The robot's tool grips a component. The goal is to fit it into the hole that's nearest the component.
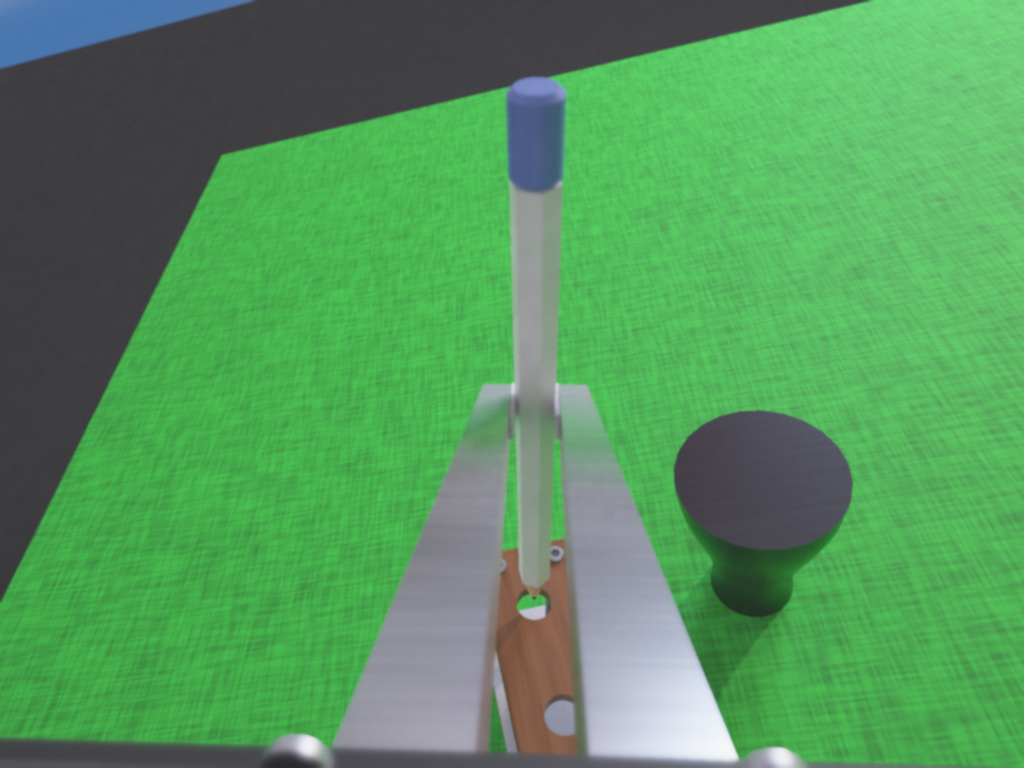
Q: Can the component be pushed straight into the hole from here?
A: Yes. It's lined up and straight, so push it straight in.
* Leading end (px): [534, 598]
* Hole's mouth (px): [534, 602]
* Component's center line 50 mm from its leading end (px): [534, 489]
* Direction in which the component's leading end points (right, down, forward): [0.03, 0.71, 0.70]
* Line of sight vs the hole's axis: 28°
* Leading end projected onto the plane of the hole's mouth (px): [534, 602]
